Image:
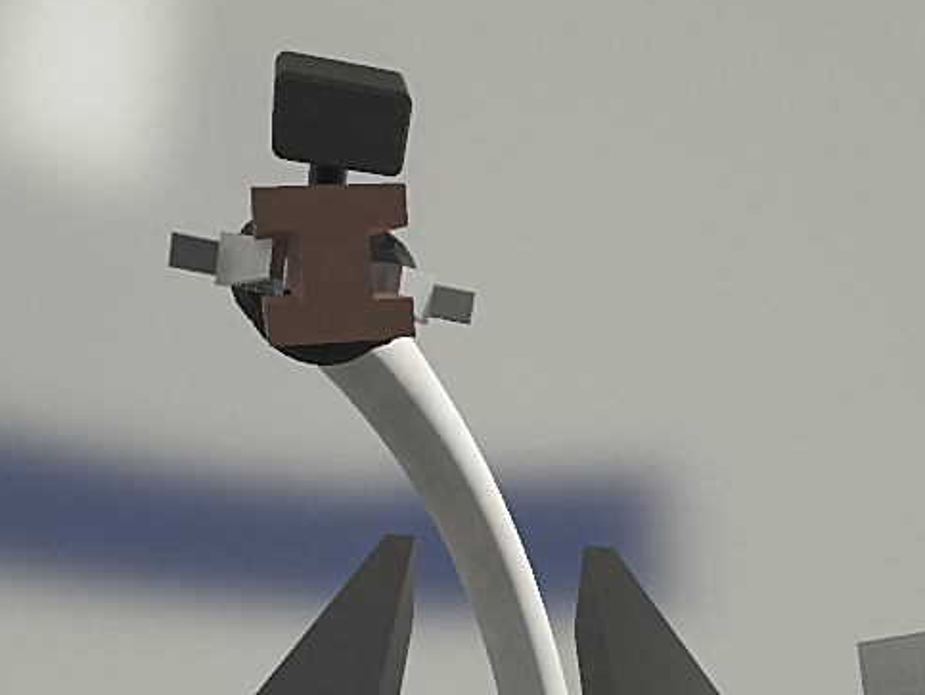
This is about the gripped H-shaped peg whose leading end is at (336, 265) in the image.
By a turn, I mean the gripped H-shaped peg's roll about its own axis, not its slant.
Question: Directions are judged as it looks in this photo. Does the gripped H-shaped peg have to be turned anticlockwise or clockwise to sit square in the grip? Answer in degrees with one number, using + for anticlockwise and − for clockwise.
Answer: -13.6
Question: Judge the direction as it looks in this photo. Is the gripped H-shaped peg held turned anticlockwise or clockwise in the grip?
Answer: Anticlockwise
